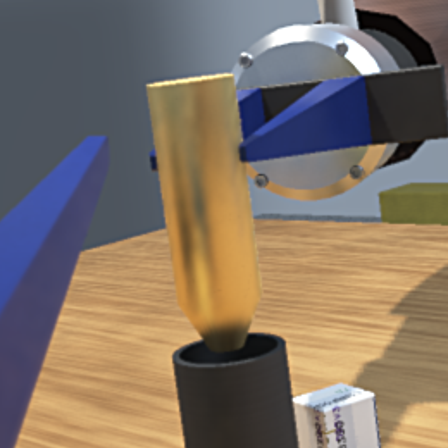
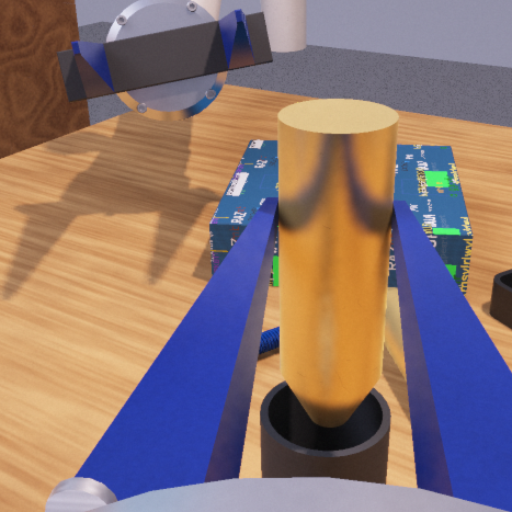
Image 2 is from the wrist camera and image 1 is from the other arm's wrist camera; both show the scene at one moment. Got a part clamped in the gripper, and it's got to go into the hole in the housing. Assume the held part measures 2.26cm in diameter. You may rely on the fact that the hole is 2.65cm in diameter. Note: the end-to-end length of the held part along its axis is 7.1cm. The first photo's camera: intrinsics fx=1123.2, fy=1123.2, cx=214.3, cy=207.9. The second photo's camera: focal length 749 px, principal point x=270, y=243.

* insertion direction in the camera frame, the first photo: [0.13, 0.98, 0.14]
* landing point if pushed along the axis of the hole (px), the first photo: x=226, y=347
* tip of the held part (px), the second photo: x=329, y=414
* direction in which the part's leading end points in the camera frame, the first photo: [0.13, 0.98, 0.14]
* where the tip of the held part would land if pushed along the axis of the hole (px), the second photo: x=329, y=415
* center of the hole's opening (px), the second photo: x=325, y=411
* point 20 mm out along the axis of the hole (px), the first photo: x=218, y=274
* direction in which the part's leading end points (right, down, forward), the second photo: [0.01, 0.90, 0.44]
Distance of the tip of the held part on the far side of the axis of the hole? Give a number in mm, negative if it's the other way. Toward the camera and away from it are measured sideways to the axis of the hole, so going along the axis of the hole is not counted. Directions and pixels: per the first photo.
+1.5
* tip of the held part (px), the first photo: x=226, y=347
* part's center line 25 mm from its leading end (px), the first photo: x=213, y=254
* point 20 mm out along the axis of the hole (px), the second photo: x=326, y=338
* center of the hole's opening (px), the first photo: x=228, y=348
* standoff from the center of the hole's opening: 0.2 mm
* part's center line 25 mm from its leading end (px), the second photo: x=331, y=322
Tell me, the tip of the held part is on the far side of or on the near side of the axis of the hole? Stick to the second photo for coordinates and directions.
near side
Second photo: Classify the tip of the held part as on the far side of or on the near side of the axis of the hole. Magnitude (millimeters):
1.3 mm to the near side
